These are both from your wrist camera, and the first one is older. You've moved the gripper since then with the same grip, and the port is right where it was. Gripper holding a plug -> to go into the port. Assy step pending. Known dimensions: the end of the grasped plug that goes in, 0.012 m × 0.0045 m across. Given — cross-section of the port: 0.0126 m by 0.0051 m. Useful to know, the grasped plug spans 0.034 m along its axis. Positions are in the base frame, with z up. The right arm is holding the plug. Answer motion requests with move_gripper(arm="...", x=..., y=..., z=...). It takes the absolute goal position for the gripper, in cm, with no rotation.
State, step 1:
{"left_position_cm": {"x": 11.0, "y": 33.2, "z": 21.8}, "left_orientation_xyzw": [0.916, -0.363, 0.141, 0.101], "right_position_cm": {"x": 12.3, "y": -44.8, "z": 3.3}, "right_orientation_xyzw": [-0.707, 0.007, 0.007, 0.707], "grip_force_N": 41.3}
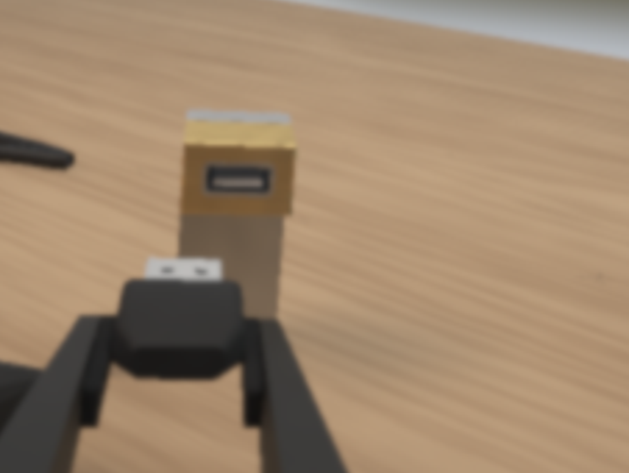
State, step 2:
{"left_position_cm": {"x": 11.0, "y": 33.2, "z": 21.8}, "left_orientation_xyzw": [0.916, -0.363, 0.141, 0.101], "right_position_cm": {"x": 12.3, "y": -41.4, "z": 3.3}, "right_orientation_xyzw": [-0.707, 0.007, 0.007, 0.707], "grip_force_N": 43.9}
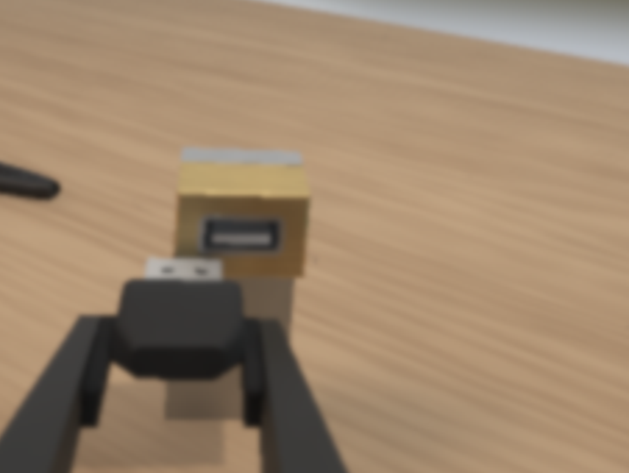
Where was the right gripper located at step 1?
{"x": 12.3, "y": -44.8, "z": 3.3}
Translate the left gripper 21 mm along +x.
move_gripper(arm="left", x=13.1, y=33.2, z=21.8)
